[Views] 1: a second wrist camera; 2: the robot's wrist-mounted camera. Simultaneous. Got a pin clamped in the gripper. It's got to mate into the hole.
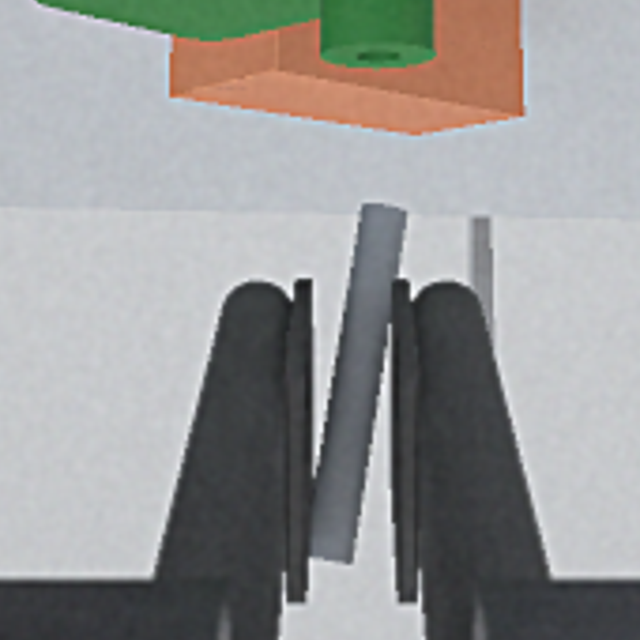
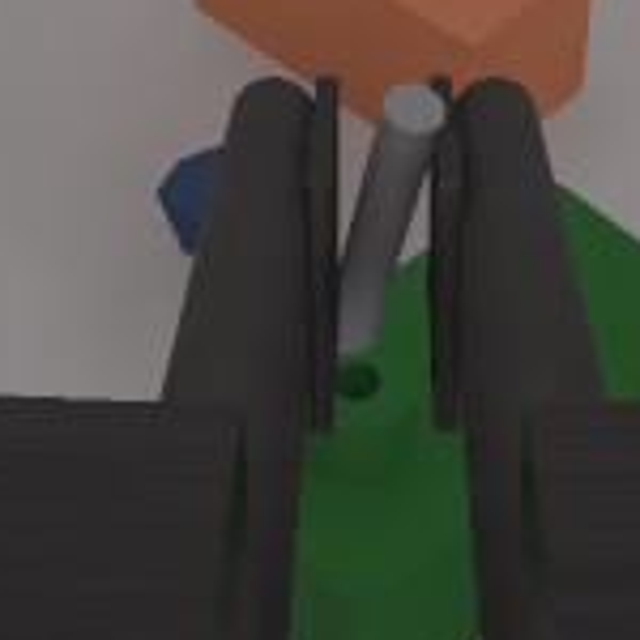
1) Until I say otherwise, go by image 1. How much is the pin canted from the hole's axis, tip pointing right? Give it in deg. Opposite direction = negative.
10

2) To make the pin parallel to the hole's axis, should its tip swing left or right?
Left

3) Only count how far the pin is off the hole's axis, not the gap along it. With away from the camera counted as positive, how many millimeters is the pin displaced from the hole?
-7 mm

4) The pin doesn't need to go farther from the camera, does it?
Yes, it does.

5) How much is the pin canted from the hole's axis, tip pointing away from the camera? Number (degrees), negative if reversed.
7

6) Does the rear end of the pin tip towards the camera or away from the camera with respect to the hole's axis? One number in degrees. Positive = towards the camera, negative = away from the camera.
7
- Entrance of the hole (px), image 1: (378, 56)
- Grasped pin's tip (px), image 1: (384, 209)
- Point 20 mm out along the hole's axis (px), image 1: (379, 238)
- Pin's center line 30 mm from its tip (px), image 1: (334, 514)
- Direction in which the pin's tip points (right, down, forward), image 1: [0.17, -0.93, 0.33]
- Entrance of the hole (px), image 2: (356, 380)
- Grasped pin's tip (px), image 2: (348, 331)
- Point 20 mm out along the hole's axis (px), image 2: (352, 258)
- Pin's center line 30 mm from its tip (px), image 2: (404, 139)
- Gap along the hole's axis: 18 mm
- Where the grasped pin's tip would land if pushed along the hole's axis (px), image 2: (351, 436)
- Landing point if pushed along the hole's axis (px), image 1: (382, 41)
